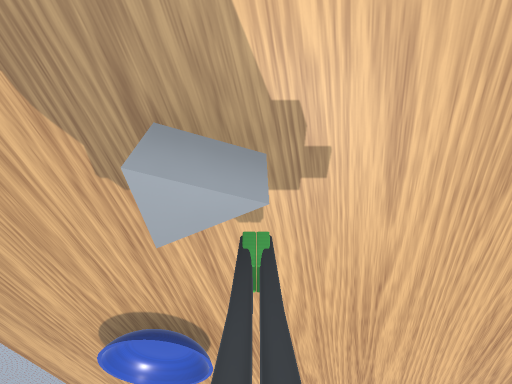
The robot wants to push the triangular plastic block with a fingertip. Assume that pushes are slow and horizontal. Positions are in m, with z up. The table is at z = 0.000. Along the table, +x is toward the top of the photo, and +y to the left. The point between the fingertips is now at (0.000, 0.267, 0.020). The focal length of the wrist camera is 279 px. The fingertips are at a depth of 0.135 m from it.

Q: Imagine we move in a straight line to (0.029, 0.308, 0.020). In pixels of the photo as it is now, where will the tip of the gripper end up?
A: (157, 196)

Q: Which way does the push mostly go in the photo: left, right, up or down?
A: left

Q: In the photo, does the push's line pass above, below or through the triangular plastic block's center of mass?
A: Below it

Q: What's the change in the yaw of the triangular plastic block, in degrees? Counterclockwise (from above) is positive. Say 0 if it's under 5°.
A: -38
